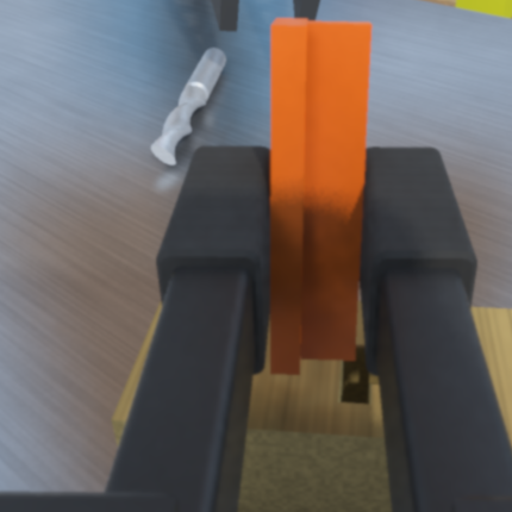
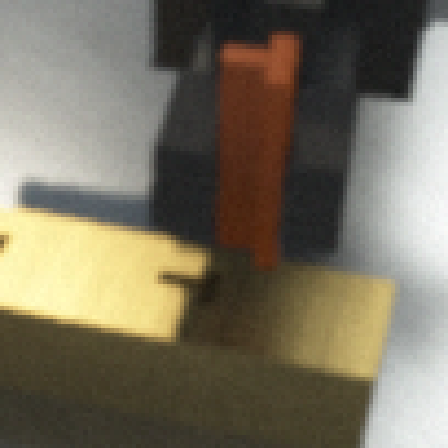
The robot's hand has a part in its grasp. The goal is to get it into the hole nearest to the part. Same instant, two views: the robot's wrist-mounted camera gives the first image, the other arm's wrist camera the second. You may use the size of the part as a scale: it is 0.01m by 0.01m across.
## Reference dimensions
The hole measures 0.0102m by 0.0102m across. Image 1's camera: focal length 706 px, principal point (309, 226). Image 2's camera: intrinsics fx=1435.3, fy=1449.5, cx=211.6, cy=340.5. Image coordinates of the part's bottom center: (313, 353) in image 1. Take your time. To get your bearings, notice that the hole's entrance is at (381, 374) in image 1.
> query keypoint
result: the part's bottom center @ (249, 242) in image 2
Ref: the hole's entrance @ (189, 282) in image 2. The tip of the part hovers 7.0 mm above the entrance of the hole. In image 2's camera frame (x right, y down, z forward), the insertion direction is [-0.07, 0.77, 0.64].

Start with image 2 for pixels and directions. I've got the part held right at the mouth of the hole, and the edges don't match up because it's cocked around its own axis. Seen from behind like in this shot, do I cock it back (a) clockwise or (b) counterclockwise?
a
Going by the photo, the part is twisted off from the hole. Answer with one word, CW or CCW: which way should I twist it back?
CW
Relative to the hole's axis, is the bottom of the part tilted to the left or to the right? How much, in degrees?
right, 2°
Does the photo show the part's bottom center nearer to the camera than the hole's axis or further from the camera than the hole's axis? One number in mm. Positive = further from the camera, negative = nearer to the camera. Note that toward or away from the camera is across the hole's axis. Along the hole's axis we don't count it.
+3
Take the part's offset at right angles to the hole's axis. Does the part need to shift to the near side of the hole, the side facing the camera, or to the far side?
near
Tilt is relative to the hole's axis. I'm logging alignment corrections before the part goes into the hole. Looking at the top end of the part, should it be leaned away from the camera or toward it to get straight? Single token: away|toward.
away
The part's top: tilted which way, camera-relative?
Toward the camera.
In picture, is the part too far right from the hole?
Yes
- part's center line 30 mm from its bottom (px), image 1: (320, 108)
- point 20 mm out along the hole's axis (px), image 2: (196, 178)
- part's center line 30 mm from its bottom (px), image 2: (255, 104)
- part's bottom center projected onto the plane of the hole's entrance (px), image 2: (245, 277)
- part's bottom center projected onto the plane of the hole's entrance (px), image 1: (313, 393)
